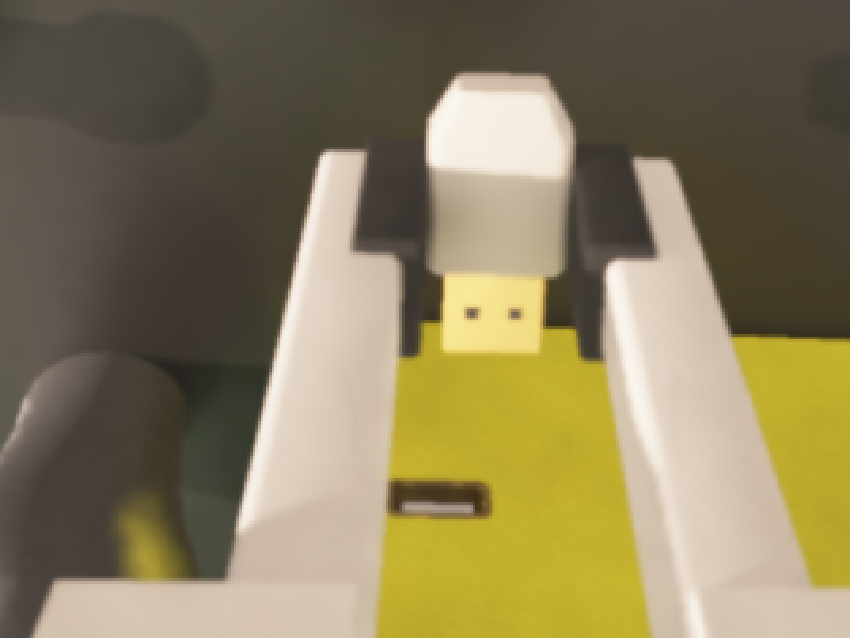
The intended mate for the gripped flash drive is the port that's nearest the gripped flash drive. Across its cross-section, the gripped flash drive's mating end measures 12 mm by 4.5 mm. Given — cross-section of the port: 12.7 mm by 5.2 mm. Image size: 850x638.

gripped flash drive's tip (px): (491, 342)
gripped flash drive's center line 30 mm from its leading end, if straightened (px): (520, 131)
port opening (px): (438, 498)

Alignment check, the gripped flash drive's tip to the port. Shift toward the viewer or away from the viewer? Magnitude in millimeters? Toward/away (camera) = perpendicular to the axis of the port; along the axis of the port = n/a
away, 5.4 mm
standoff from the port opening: 31.0 mm
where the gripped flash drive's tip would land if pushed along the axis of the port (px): (465, 532)
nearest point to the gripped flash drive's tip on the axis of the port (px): (461, 312)
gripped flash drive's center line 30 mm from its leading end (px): (501, 125)

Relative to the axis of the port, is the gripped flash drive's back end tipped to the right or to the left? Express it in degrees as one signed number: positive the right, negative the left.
-4

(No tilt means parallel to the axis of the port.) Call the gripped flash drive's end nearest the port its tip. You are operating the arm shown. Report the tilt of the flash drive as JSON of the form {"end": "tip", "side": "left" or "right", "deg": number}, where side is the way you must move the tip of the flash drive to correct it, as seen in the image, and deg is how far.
{"end": "tip", "side": "left", "deg": 4}
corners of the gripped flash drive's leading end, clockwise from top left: (443, 331), (538, 332), (540, 354), (443, 352)

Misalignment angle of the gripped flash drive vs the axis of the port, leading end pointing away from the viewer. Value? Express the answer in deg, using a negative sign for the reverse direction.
-2

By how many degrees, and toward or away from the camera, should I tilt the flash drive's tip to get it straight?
2 degrees, away from the camera.
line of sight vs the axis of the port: 47 degrees
